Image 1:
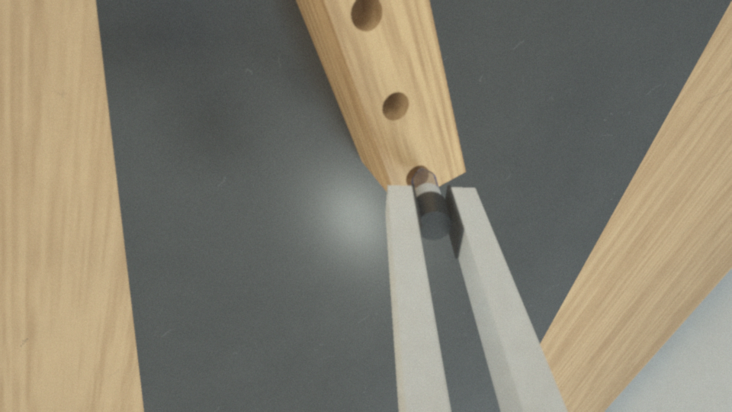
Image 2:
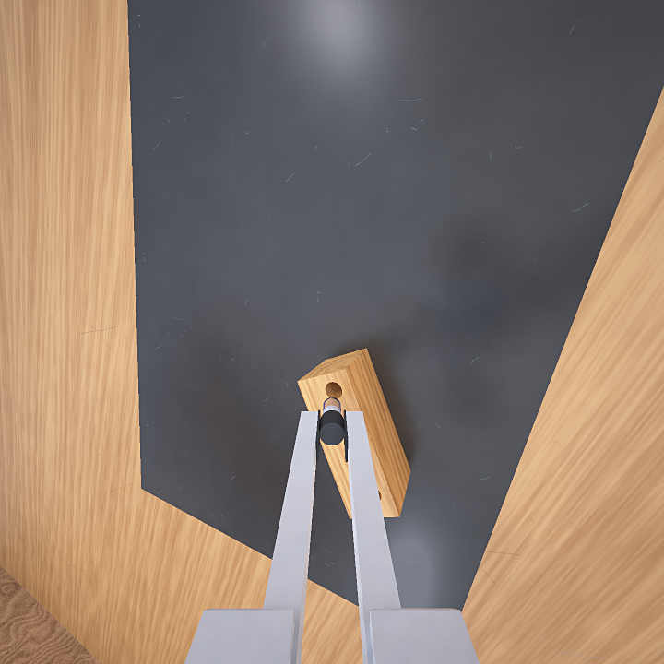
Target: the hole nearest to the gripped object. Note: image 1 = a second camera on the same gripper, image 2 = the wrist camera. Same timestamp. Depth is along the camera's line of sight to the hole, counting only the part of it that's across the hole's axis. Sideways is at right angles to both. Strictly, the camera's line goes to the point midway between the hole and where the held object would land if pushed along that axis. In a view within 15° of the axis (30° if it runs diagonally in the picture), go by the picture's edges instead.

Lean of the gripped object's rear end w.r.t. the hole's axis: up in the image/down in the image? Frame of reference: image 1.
Down
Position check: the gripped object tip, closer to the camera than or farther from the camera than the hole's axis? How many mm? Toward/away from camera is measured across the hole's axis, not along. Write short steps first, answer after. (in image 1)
Image 1: tip at (421, 170), hole at (417, 176)
Image 2: tip at (331, 398), hole at (333, 390)
Let g be the gap along the axis, d the offset away from image 1's camera, and s the offset downward in image 1
s ≈ -3.0 mm
In image 1 it looks -0.8 mm out along the axis: 0.66 g + 0.75 d + 0.01 s = -0.8
In image 2 it looks 2.4 mm across the axis (right is positive): -0.99 d + 0.13 s = 2.4
Solving: g = 2.0 mm, d = -2.8 mm
Answer: Closer, 2.8 mm
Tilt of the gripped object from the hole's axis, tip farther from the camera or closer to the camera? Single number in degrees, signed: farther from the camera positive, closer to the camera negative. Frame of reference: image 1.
15
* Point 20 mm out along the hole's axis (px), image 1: (442, 202)
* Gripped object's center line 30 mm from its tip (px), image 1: (431, 213)
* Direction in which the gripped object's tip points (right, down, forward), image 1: [0.00, -0.55, 0.83]
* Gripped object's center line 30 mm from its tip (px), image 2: (331, 425)
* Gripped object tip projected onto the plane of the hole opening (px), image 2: (333, 397)
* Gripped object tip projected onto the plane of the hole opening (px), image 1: (419, 167)
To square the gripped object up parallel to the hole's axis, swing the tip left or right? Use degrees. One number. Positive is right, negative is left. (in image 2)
17
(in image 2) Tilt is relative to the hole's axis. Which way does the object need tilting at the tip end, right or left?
Right
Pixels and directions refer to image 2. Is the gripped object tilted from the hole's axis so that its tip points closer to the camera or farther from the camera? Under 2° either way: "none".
Farther
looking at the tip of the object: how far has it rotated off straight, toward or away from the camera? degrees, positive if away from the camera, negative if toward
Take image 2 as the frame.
+14°
